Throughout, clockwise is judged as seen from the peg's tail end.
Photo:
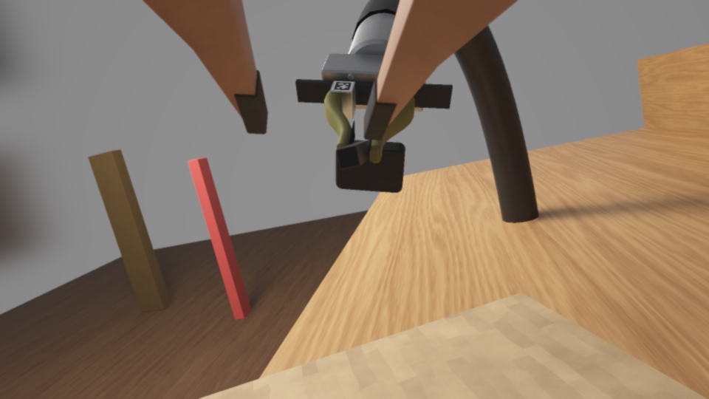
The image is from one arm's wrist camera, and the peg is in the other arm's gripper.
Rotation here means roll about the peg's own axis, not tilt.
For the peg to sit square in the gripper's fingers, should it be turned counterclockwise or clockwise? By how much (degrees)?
16° counterclockwise
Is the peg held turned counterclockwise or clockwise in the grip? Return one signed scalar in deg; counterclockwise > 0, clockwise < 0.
-16
